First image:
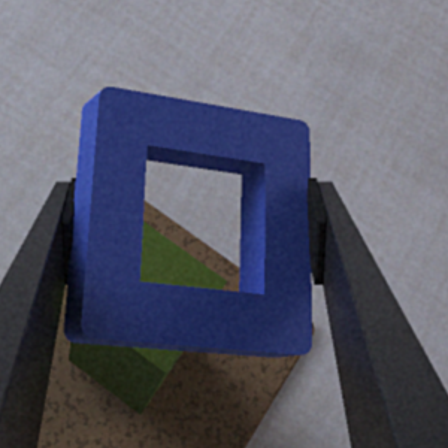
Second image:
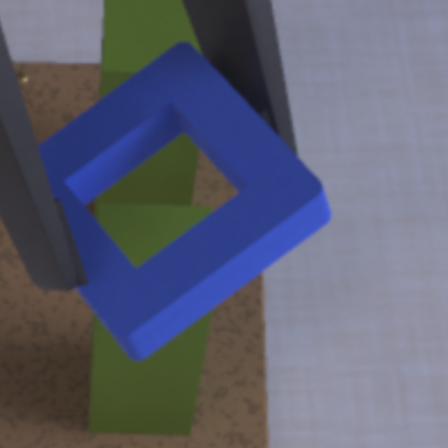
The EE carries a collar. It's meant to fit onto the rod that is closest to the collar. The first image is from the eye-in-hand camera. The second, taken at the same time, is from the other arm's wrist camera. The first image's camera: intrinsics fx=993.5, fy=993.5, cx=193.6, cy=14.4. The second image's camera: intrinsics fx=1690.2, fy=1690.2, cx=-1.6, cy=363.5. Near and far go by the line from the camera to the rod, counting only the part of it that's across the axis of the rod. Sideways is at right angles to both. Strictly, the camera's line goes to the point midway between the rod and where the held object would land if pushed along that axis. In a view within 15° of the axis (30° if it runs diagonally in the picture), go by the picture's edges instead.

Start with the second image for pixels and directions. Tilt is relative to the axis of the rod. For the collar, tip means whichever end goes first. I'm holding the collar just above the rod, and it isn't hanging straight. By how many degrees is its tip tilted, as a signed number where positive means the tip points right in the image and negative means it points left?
17°
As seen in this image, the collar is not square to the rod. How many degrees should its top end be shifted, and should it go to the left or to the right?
17 degrees, to the right
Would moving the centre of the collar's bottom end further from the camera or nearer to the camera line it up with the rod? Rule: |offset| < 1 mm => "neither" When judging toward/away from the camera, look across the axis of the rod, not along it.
further
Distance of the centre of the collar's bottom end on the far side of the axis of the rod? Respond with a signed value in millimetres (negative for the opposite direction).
-6
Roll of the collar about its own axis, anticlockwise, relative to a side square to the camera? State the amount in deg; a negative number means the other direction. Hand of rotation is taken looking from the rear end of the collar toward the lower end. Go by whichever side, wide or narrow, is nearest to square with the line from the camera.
+12
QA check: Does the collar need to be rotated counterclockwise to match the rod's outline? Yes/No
No
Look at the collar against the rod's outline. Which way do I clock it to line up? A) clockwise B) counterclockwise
A
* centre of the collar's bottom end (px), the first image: [183, 228]
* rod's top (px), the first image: [152, 292]
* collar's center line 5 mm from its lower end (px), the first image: [195, 223]
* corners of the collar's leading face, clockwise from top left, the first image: [82, 99], [284, 134], [284, 358], [61, 341]
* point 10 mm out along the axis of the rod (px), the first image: [157, 279]
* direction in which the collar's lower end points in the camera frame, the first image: [-0.41, 0.35, 0.84]
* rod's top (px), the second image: [155, 252]
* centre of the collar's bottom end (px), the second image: [167, 211]
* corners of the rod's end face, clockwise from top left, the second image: [99, 203], [212, 206], [214, 303], [97, 299]
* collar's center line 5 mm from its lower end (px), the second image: [160, 196]
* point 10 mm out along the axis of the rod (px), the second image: [159, 221]
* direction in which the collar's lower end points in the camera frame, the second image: [0.32, 0.41, 0.85]
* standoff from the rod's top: 22 mm
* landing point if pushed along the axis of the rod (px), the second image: [159, 282]
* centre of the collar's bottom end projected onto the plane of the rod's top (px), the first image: [168, 264]
